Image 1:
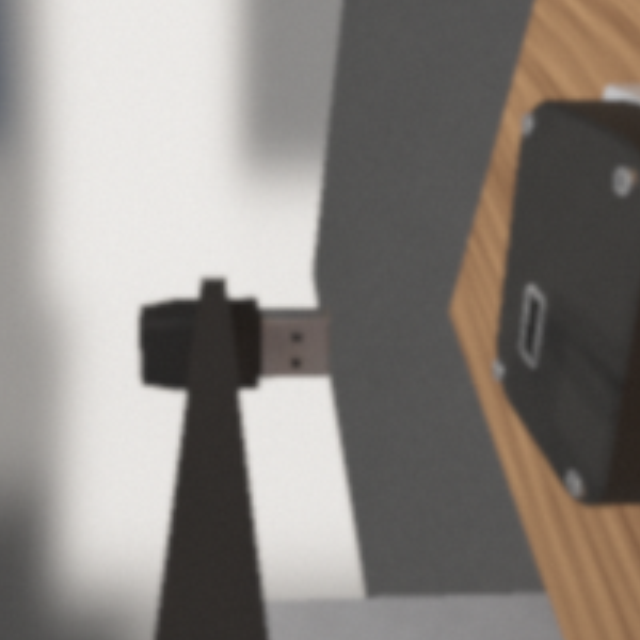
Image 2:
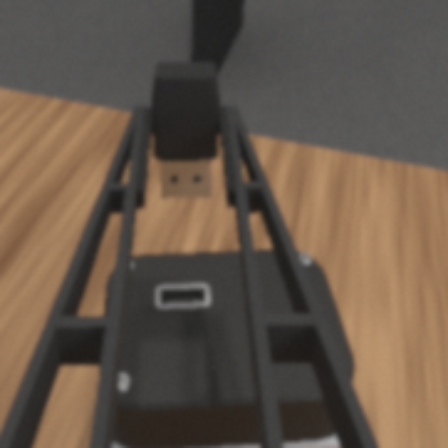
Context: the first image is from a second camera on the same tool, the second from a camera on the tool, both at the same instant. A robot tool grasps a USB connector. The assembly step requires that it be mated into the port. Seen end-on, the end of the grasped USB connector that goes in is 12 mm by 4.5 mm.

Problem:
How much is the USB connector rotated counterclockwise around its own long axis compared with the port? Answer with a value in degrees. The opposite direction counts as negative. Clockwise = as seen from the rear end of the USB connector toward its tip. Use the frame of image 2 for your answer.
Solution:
-3
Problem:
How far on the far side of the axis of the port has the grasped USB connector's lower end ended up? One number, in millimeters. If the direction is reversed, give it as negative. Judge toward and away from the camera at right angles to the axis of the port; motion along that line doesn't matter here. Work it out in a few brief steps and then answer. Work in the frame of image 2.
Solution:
Image 2: tip at [185, 192], port at [182, 295]
Image 1: tip at [327, 342], port at [531, 326]
Let g be the gap along the axis, d the offset away from image 2's camera, and s the offset to the right in image 2
s ≈ 0.3 mm
In image 2 it looks 21.9 mm out along the axis: 0.66 g + 0.75 d = 21.9
In image 1 it looks 34.1 mm out along the axis: 0.92 g + 0.33 d - 0.21 s = 34.1
Solving: g = 39.0 mm, d = -5.1 mm
Answer: -5.1
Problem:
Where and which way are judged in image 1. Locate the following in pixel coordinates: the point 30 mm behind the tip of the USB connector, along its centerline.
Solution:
[158, 344]
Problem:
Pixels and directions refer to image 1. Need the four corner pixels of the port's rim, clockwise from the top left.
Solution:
[530, 289], [541, 301], [533, 362], [522, 348]
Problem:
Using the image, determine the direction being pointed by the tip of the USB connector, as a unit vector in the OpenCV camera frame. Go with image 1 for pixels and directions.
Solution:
[1.00, -0.01, 0.01]
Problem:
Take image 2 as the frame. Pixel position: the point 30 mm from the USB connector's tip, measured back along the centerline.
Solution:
[185, 82]
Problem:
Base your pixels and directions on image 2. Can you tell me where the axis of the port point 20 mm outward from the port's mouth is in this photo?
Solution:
[183, 238]
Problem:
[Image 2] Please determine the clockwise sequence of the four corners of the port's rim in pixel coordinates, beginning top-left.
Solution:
[160, 289], [204, 287], [206, 302], [160, 304]
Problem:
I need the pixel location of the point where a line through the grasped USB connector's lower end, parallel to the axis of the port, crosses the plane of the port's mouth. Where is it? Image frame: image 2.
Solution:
[183, 311]
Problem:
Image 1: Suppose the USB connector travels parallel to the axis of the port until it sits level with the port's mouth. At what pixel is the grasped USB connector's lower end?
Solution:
[542, 339]
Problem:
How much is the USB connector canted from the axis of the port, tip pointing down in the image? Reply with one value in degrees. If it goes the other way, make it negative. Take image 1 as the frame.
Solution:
0
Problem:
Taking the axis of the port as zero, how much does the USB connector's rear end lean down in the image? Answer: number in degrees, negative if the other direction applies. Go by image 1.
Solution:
0
